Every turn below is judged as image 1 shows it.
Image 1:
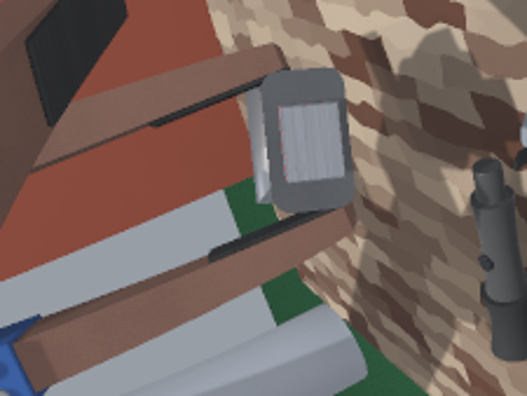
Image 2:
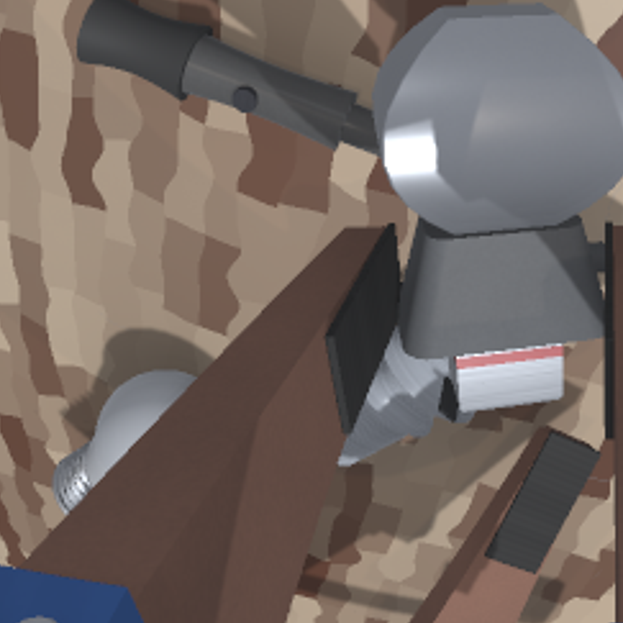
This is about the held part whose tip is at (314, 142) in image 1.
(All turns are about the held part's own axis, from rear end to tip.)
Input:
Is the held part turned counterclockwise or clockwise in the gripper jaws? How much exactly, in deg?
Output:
17° clockwise
